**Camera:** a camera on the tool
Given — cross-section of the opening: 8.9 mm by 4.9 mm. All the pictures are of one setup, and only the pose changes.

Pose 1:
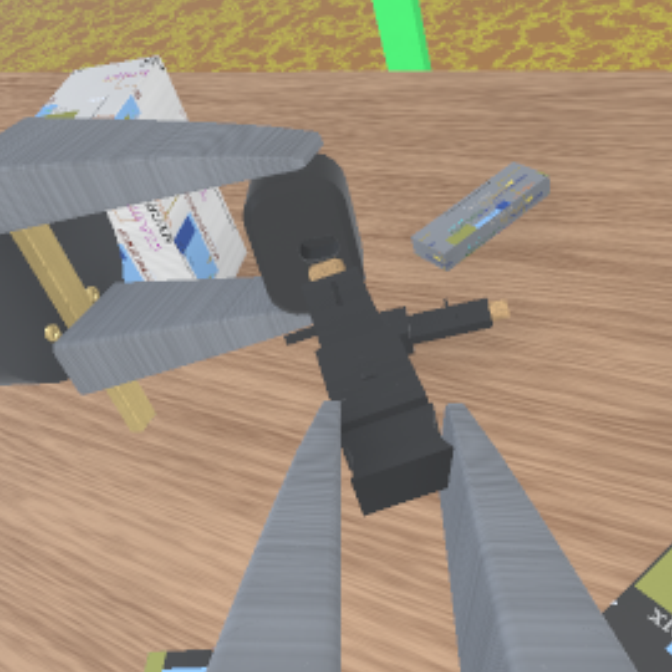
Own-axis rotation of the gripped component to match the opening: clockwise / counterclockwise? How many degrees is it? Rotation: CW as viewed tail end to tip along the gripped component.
Clockwise, 1°

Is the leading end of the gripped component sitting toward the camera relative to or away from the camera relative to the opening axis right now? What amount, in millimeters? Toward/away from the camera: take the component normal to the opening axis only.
Toward, 1.5 mm

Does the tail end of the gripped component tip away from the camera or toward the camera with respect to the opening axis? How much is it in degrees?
Toward, 1°

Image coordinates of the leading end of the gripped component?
x=325, y=269

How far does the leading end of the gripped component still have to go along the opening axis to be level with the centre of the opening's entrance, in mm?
12.3 mm

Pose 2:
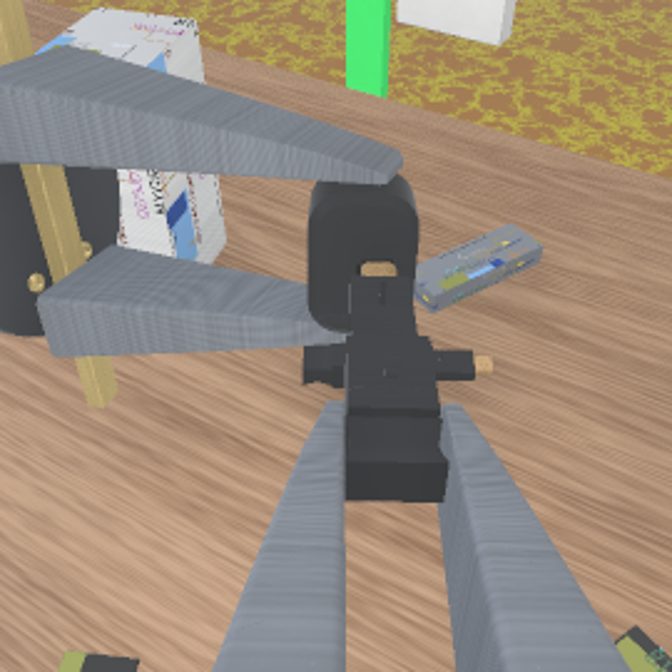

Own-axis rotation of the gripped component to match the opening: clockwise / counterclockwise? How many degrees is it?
0°

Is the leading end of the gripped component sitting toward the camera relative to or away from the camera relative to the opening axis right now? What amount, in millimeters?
Toward, 0.1 mm

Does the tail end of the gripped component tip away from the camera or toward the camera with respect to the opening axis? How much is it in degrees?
0°

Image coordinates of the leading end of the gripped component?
x=378, y=270

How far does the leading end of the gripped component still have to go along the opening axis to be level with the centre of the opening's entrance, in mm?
0.2 mm

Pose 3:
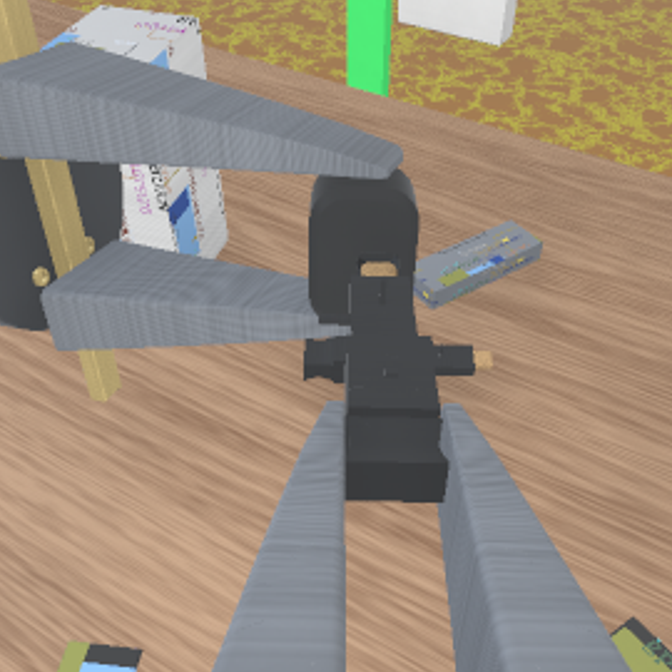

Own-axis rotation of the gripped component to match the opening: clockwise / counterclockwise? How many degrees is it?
0°

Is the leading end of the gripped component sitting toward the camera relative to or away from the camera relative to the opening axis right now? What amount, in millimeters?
0.0 mm

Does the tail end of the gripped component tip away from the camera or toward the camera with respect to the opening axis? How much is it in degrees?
0°

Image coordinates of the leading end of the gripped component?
x=378, y=270

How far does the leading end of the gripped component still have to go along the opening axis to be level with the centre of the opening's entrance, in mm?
3.2 mm

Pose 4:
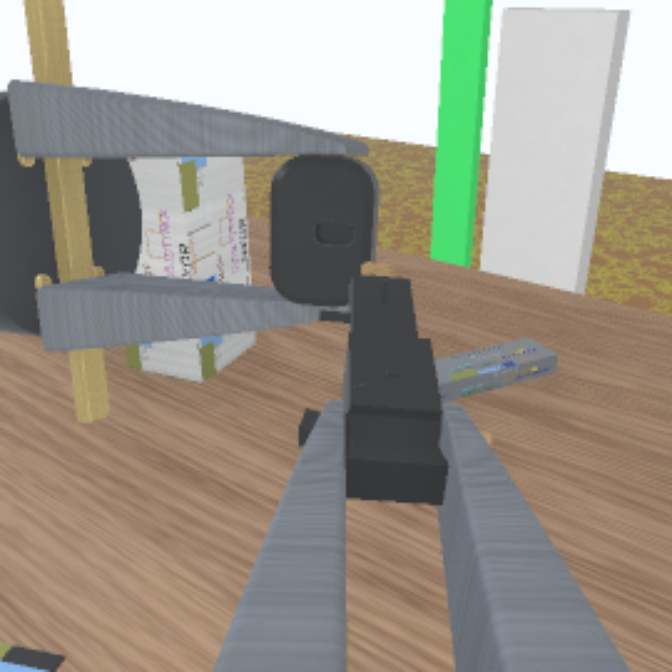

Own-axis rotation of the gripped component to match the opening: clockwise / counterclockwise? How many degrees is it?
Counterclockwise, 4°

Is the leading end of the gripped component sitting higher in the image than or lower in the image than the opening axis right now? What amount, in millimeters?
Lower, 6.5 mm

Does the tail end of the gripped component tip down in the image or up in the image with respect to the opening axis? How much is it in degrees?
Down, 18°

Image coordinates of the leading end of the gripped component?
x=378, y=270

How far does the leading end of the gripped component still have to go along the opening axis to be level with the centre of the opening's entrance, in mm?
Hard to tell from nearly end-on: about 0 to 13 mm. A look from the side would help.

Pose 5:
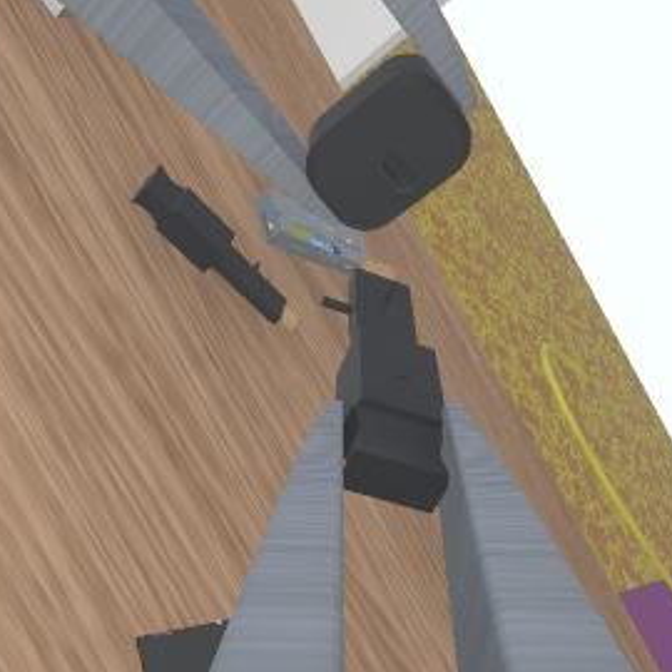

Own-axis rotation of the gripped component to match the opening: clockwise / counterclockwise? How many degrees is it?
Clockwise, 30°

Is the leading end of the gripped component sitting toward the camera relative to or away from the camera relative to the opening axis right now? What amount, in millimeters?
Away, 17.9 mm

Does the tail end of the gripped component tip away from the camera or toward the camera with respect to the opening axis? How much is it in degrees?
Toward, 1°

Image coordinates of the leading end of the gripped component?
x=378, y=270

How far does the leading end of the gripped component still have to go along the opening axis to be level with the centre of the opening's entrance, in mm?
7.1 mm

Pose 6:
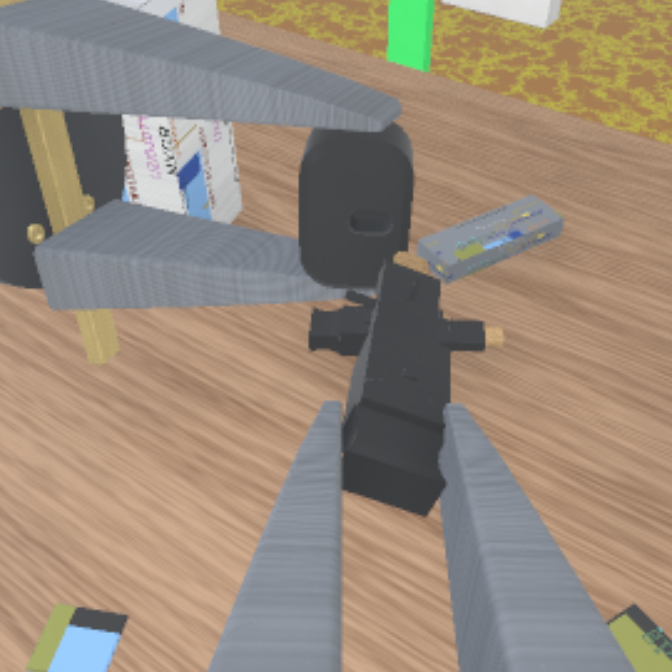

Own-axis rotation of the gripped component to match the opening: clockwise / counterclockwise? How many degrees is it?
Counterclockwise, 17°

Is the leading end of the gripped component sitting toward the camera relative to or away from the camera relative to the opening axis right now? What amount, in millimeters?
Away, 7.9 mm

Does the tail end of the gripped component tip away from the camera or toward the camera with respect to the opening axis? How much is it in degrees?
Away, 1°

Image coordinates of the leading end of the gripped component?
x=411, y=262

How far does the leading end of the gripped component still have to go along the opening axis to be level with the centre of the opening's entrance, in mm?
2.3 mm

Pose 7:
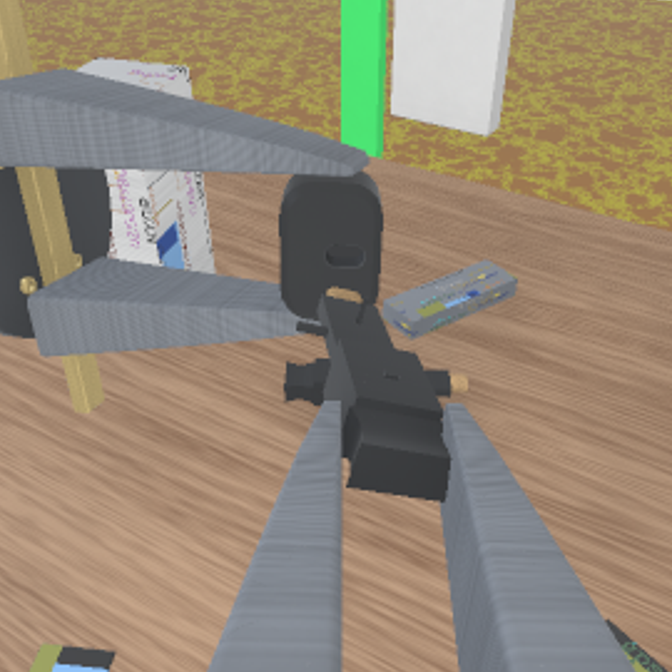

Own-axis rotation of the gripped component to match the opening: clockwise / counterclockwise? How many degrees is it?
Counterclockwise, 14°

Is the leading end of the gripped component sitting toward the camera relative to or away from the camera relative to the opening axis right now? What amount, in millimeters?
Away, 4.5 mm

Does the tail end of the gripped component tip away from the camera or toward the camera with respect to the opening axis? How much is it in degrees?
0°

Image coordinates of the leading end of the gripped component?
x=343, y=297

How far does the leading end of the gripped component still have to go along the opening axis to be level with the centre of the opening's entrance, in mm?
13.2 mm

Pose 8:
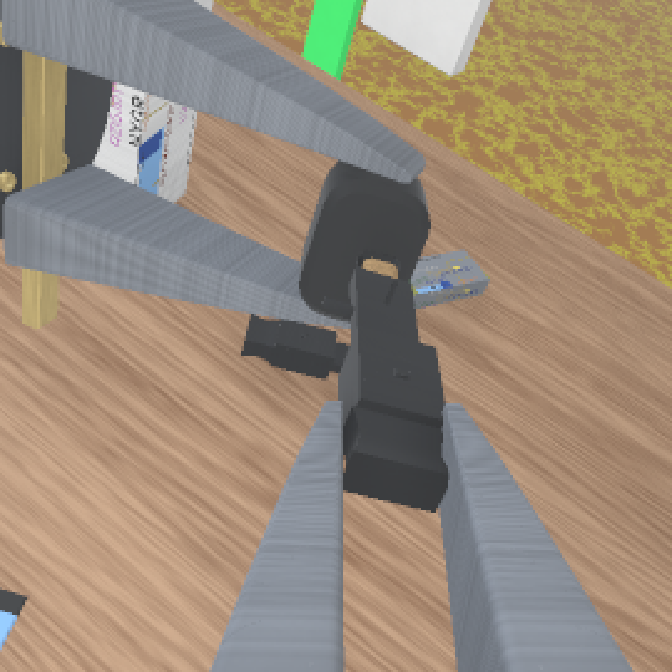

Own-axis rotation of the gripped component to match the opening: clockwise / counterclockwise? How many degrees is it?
0°

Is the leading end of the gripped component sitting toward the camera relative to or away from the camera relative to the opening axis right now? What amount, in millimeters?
Toward, 0.3 mm

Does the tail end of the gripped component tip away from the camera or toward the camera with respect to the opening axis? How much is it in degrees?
0°

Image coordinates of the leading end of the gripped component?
x=379, y=268

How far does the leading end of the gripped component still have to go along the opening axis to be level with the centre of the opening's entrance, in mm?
2.7 mm
